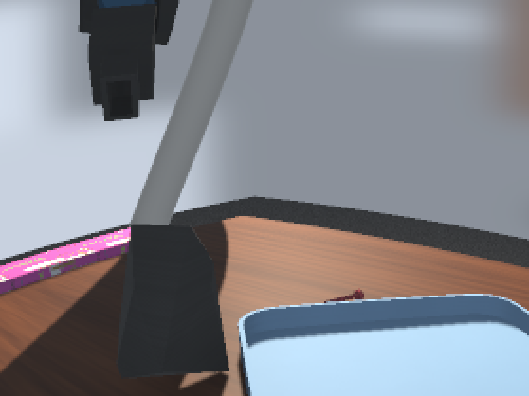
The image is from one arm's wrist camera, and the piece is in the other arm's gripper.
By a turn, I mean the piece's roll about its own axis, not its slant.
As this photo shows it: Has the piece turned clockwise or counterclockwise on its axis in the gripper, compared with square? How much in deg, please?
16° counterclockwise
